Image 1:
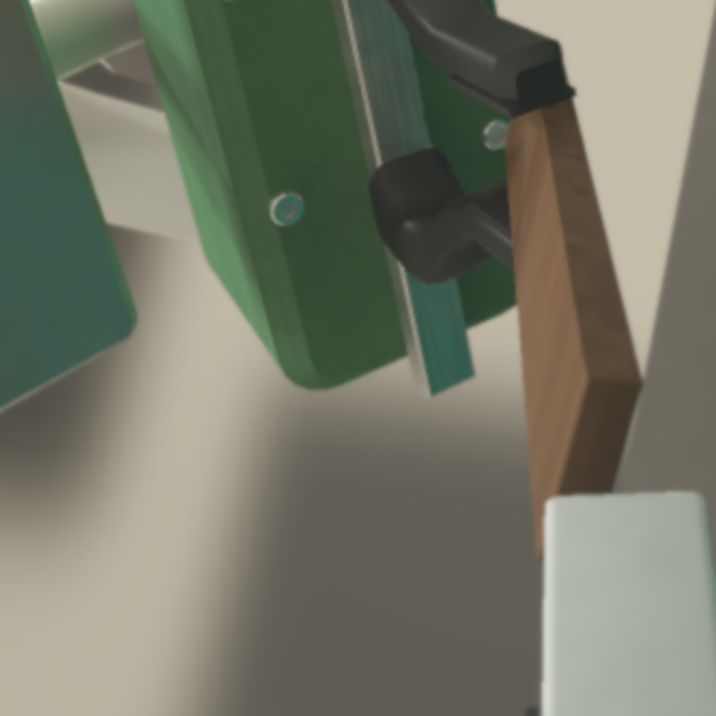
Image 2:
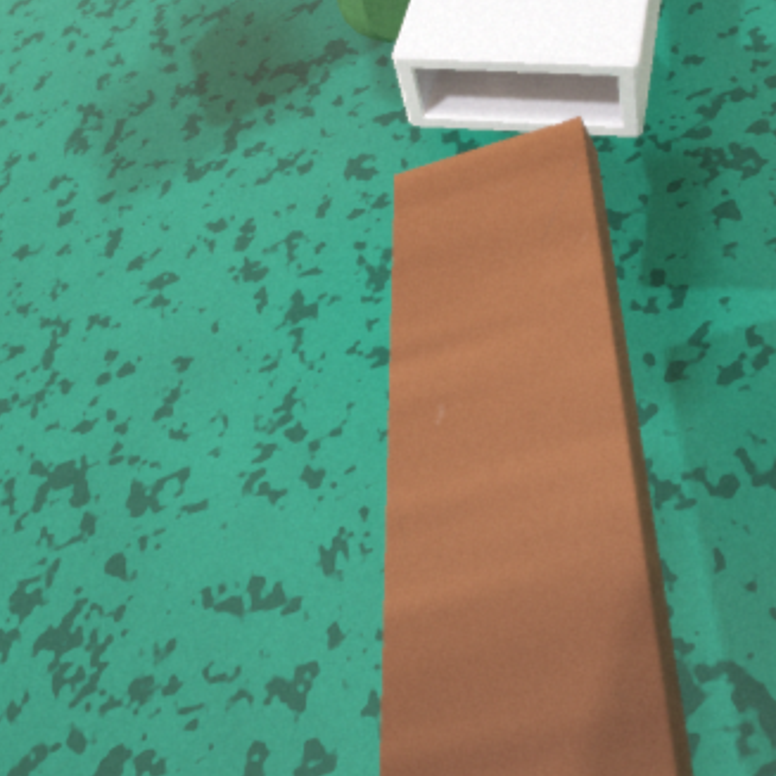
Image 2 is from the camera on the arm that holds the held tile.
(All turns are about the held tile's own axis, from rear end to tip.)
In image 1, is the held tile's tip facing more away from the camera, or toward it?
toward
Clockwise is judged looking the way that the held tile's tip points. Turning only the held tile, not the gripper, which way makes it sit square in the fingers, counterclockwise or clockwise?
clockwise
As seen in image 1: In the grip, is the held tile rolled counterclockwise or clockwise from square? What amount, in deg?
clockwise, 20.6 deg
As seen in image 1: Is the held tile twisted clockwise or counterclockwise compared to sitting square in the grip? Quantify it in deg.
clockwise, 20.6 deg
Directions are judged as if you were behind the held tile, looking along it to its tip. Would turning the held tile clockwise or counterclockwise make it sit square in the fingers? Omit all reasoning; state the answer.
clockwise
